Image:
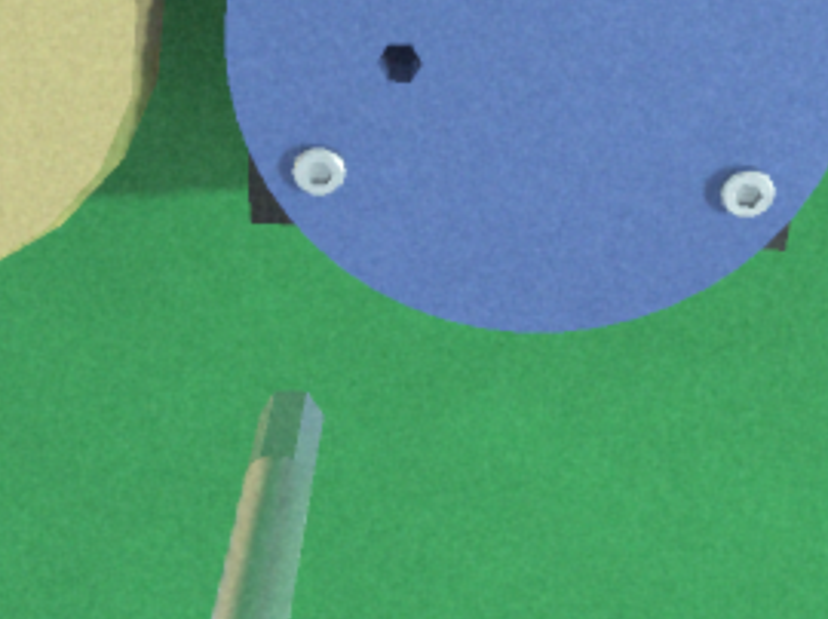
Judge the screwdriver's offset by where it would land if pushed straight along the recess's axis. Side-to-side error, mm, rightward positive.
-5.0 mm
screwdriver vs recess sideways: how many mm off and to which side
5.0 mm, left
